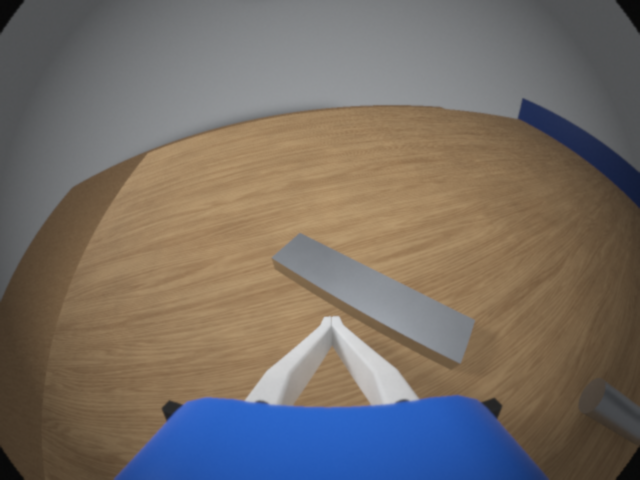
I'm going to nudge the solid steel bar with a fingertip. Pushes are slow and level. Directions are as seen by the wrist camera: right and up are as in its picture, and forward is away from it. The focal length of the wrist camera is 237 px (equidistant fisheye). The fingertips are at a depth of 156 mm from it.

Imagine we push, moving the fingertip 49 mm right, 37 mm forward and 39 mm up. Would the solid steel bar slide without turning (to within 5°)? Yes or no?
No
